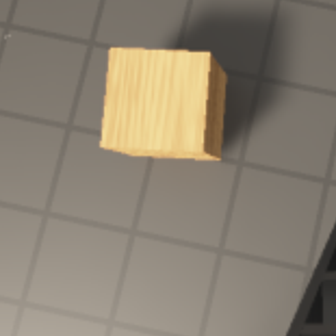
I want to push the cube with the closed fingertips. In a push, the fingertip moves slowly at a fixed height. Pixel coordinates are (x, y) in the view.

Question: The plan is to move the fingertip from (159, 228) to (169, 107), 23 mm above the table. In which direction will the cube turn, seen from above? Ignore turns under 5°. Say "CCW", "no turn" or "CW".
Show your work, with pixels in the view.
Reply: In the view, it goes mostly up.
The center of mass is at (169, 107).
The push's line passes through the center of mass.
Pushing up, through the center of mass, slides it with almost no turn.
Answer: no turn
